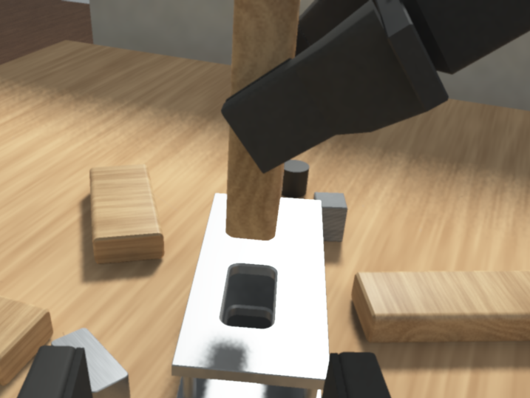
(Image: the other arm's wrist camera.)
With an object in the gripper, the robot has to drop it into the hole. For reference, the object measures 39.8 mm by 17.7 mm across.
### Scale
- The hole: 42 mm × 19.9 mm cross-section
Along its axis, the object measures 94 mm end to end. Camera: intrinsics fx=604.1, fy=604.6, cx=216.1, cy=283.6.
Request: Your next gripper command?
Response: It's lined up and straight, so slide it straight in.
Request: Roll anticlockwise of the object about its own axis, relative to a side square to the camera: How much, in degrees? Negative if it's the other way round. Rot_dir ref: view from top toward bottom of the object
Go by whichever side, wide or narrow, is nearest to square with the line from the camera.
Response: -4
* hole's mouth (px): (250, 293)
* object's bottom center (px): (254, 213)
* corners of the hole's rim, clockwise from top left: (230, 262), (276, 266), (272, 328), (220, 324)
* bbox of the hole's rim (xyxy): [220, 262, 276, 328]
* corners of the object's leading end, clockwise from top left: (240, 188), (278, 192), (271, 241), (227, 237)
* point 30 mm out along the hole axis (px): (254, 229)
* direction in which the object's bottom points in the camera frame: [-0.02, 0.81, 0.59]
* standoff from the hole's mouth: 37 mm
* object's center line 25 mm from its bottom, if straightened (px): (258, 150)
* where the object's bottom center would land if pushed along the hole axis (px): (249, 293)
